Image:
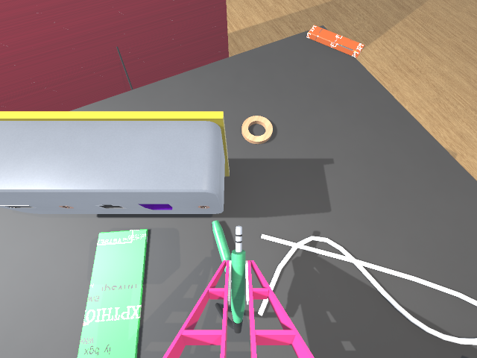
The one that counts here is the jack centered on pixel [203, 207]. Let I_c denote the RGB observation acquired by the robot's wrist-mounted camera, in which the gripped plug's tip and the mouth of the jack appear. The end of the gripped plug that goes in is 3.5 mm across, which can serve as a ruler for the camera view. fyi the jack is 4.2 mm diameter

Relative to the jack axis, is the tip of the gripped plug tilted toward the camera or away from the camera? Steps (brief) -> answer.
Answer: If it were straight, the gripped plug would be seen about 82° from end-on
It's seen about 105° from end-on
Its rear end leans 105 - 82 = 23° away from the camera, so its tip points toward the camera
Final answer: toward
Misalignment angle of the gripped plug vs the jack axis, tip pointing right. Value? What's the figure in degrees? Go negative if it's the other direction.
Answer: -1
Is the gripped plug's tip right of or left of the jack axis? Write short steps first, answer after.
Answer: Tip at (238, 226), jack at (203, 207)
Gap along the axis ≈ 12.4 mm
Pushed straight in, it lands at (238, 204)
Its miss has a component of 35.0 px right
Scale that way ≈ 1.71 px/mm
Offset = 35.0 / 1.71 = 20.5 mm
Final answer: right
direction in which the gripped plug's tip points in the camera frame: [0.01, -1.00, -0.02]
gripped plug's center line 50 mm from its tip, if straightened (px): (239, 338)
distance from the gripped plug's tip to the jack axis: 22.3 mm
